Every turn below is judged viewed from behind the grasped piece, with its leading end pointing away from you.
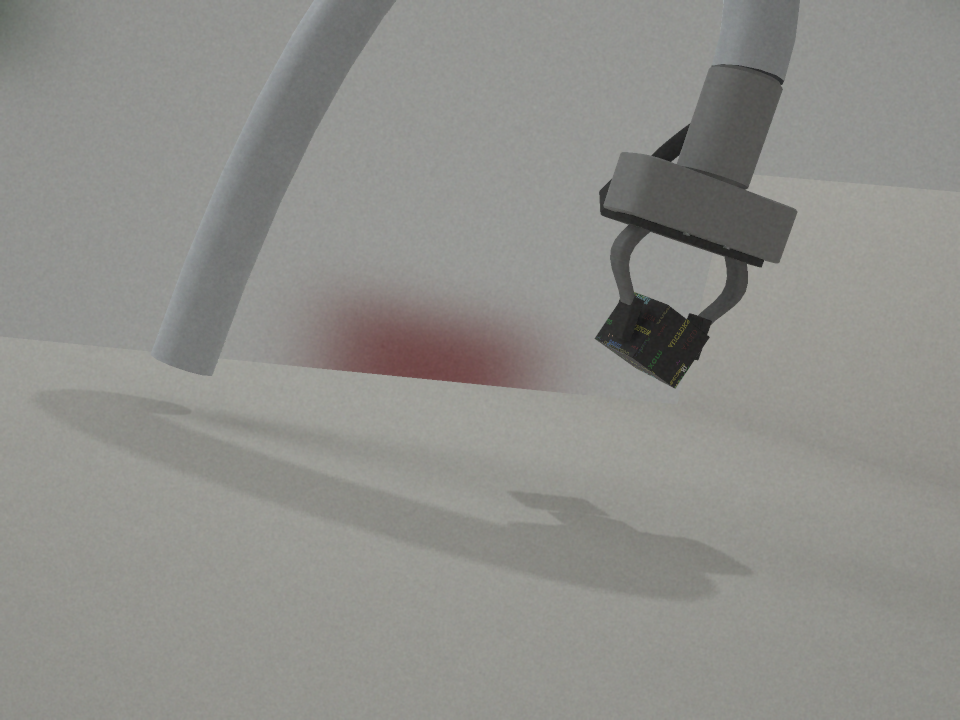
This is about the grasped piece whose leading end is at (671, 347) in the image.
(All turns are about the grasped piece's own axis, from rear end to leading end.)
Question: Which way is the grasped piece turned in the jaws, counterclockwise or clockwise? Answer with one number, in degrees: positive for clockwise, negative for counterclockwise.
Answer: -18

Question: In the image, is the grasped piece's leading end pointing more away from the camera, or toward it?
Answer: toward

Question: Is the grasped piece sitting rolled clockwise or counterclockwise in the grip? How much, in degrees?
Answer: 18° counterclockwise
